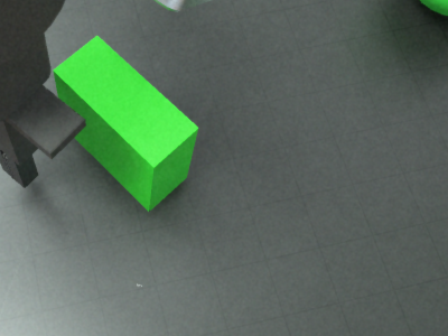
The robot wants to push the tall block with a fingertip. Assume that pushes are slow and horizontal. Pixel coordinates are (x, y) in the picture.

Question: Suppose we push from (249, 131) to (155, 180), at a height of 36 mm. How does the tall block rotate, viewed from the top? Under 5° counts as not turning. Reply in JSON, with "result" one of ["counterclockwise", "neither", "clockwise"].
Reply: {"result": "clockwise"}
